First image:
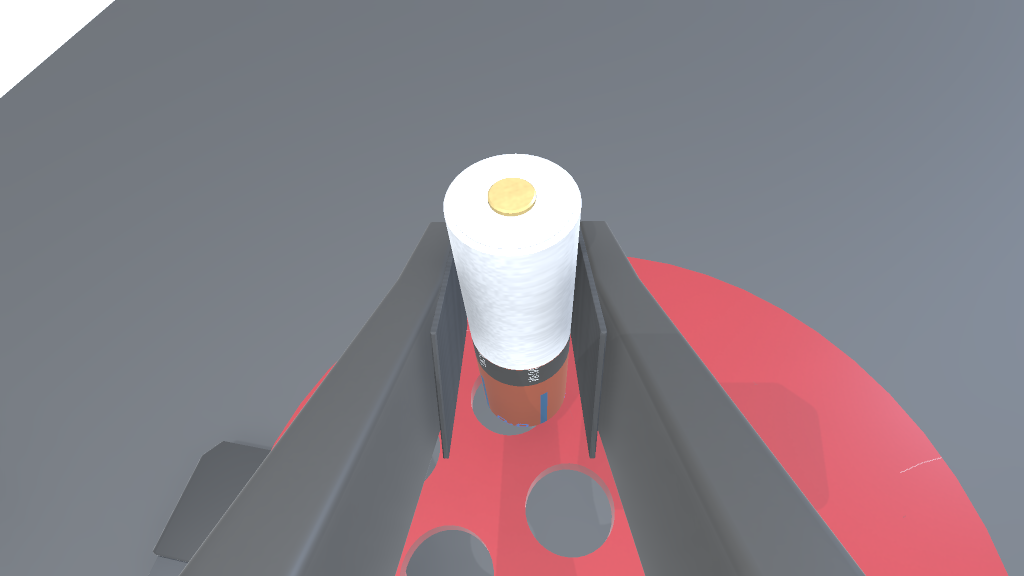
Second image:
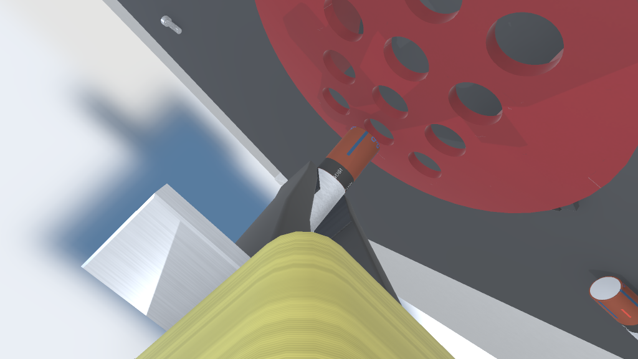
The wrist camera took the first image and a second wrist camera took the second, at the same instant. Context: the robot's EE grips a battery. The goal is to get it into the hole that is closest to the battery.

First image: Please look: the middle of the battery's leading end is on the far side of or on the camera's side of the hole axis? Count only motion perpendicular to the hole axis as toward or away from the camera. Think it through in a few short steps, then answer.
The first image: tip at (524, 388), hole at (510, 396)
The second image: tip at (365, 139), hole at (378, 132)
Let g be the gap along the axis, d the offset away from the first image's camera, and s the offset to the right in the first image
s ≈ 4.0 mm
In the first image it looks 1.9 mm out along the axis: 0.39 g + 0.92 d - 0.03 s = 1.9
In the second image it looks 7.9 mm out along the axis: 0.89 g + 0.44 d - 0.11 s = 7.9
Solving: g = 10.5 mm, d = -2.2 mm
Answer: camera's side

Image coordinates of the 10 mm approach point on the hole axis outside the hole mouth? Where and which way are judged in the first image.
(509, 381)

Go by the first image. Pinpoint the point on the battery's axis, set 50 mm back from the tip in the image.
(517, 276)

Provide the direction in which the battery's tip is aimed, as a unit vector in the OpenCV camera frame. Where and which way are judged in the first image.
[0.05, 0.56, 0.83]

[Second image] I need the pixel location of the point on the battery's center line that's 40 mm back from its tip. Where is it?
(322, 190)

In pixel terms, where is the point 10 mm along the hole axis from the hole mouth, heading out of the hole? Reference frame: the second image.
(368, 144)

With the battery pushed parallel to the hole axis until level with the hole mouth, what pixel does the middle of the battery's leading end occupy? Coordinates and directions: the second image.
(376, 126)

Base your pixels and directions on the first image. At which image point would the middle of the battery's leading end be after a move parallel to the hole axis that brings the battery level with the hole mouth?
(525, 403)

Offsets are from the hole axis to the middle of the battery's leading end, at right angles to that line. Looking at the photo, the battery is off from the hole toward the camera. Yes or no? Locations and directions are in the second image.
Yes
